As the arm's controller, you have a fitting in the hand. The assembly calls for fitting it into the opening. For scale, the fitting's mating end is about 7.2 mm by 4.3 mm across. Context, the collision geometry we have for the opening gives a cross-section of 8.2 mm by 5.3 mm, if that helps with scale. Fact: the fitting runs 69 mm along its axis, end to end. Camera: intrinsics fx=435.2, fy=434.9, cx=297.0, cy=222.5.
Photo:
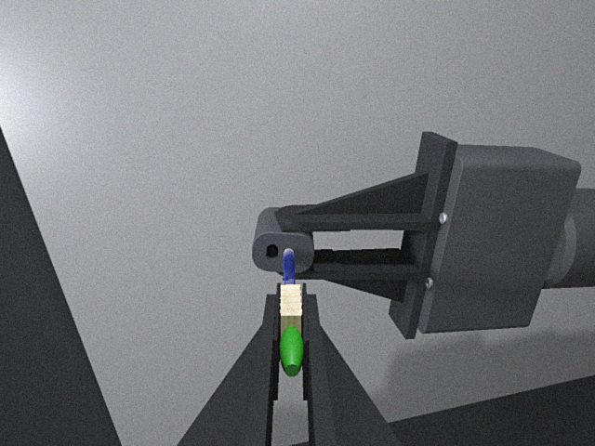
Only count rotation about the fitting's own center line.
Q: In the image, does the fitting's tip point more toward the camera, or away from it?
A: away
